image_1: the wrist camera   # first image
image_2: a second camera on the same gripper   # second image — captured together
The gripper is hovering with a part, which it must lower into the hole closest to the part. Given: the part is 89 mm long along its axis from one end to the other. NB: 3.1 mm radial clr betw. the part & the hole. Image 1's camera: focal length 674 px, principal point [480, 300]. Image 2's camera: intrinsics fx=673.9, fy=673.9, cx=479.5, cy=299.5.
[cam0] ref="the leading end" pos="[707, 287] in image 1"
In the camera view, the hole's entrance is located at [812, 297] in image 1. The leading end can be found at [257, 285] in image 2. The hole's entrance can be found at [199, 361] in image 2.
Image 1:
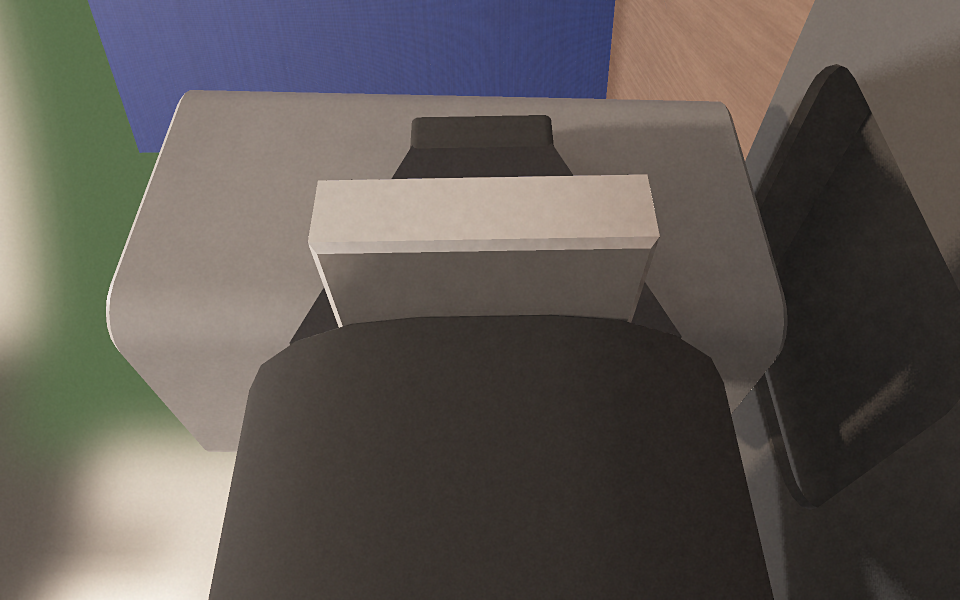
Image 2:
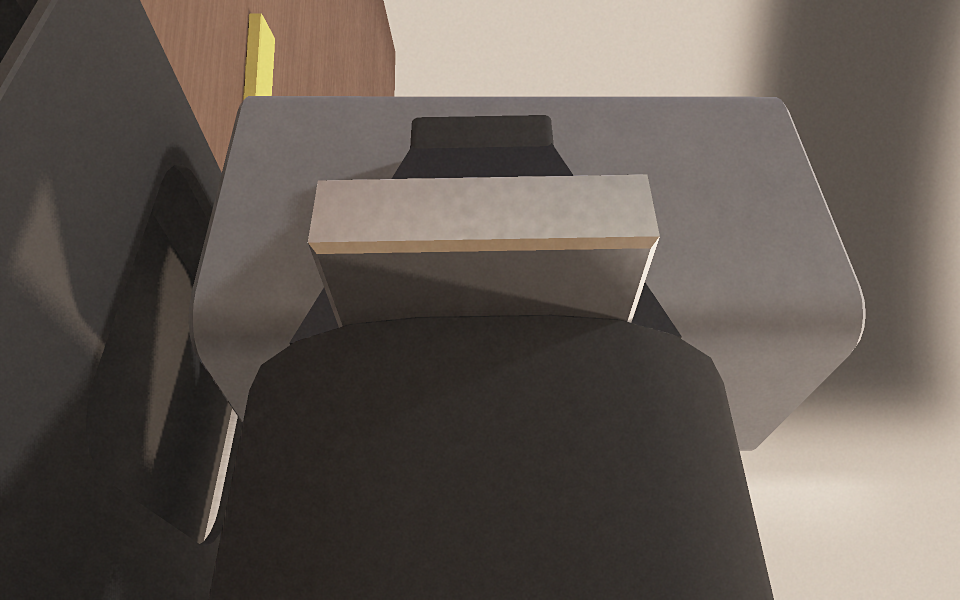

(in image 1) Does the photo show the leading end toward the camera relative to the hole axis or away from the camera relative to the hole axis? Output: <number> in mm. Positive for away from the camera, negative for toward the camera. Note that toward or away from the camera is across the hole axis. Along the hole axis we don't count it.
14
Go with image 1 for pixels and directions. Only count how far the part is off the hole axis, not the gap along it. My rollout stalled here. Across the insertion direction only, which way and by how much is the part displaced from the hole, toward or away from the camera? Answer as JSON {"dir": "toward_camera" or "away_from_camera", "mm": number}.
{"dir": "away_from_camera", "mm": 14}
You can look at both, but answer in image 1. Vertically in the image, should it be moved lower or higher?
Lower
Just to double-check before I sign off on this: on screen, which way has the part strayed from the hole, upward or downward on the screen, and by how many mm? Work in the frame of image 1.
Upward, 2 mm
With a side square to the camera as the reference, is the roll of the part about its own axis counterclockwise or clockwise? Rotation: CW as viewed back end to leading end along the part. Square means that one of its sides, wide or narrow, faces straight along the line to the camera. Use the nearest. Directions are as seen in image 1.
counterclockwise
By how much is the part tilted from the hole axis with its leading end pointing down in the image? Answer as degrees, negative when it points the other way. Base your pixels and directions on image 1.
2
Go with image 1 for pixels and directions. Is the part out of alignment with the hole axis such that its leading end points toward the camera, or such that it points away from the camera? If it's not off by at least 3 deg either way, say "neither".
neither
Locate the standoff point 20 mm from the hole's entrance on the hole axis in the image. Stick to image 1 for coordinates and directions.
[684, 300]
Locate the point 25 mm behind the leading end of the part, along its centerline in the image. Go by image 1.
[566, 285]
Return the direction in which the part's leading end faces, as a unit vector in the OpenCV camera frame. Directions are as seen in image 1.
[1.00, 0.02, 0.02]
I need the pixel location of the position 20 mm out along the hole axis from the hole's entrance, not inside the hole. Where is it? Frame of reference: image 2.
[310, 360]
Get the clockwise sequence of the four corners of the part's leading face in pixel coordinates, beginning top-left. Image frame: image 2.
[243, 86], [300, 258], [269, 463], [181, 333]
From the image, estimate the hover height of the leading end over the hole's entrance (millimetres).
12 mm
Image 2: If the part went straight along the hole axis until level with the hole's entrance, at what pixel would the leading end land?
[189, 286]
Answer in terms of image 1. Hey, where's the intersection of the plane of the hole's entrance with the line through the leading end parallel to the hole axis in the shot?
[774, 286]
